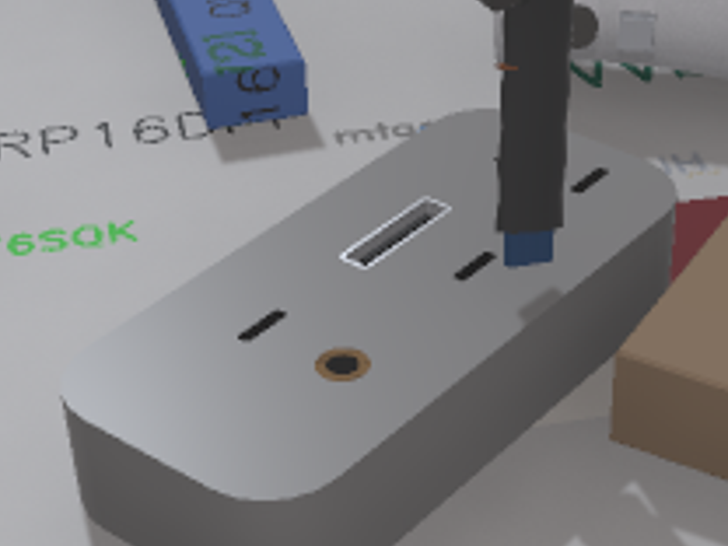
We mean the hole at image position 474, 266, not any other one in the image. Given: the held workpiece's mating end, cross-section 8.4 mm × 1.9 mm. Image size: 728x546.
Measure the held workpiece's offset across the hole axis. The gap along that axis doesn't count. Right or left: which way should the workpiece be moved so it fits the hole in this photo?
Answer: left

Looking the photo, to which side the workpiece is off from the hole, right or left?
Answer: Right

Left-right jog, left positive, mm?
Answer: 8.0 mm

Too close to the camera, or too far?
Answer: Too close.

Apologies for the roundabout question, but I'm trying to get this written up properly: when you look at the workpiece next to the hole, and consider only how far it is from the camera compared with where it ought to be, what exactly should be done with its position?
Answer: Move it farther from the camera

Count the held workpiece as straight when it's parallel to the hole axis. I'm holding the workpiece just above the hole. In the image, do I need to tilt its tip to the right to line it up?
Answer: Yes

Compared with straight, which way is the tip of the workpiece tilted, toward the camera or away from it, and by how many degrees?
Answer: Toward the camera, 21°

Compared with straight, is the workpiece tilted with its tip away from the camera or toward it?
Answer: It's tilted with its tip toward the camera.
